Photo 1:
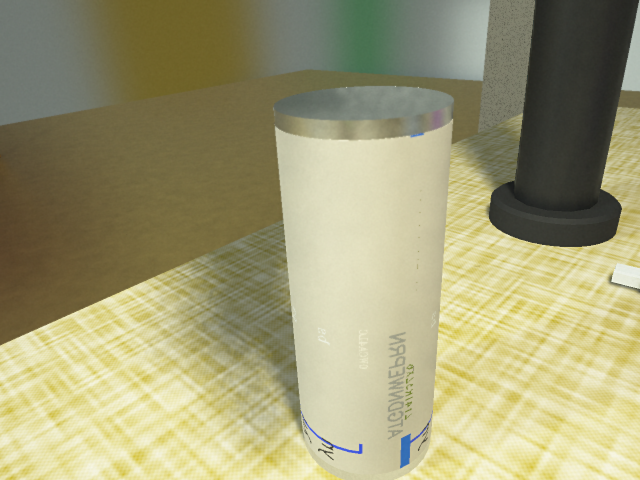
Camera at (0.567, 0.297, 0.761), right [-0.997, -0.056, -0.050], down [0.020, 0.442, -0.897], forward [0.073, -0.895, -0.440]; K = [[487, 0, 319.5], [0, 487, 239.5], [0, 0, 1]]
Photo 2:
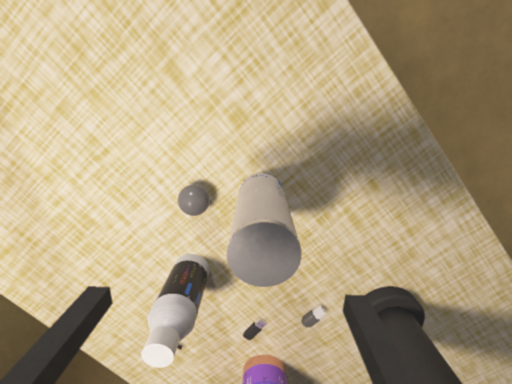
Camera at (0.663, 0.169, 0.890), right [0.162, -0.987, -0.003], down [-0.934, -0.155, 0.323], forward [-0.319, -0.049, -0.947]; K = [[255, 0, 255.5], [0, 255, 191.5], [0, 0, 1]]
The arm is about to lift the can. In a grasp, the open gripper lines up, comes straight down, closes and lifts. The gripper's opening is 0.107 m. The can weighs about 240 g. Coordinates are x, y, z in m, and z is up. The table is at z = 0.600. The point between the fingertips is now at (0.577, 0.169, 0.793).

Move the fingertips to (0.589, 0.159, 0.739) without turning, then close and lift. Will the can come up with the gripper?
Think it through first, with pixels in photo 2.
Open fingertips: (171, 222) and (334, 228)
Their height above the table: 0.139 m
Way in: clear.
Between the pads: nothing. They close 0.005 m short of it.
Answer: No

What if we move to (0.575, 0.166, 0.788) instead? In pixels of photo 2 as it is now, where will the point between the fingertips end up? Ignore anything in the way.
(235, 293)

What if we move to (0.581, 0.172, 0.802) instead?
(220, 303)
